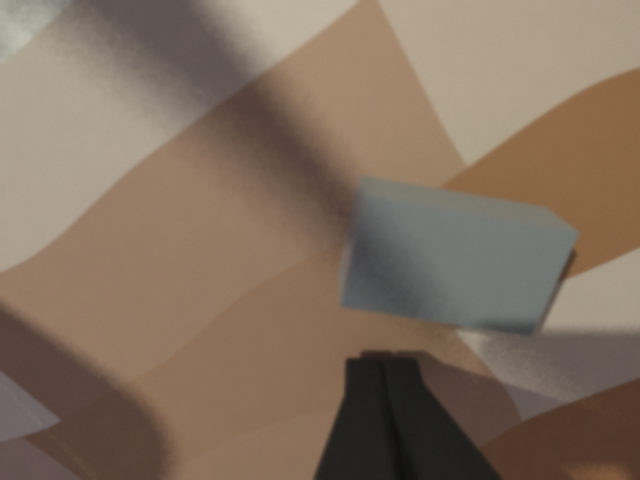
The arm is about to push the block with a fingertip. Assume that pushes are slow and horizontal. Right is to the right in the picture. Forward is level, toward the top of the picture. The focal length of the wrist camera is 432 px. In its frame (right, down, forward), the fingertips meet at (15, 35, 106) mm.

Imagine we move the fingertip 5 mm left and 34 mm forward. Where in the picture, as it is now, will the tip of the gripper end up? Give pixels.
(364, 259)

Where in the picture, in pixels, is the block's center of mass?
(445, 255)

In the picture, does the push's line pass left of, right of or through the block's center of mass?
Left of it

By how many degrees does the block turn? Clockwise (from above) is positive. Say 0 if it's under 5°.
37

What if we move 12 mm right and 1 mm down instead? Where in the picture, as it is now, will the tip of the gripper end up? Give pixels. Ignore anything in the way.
(427, 378)
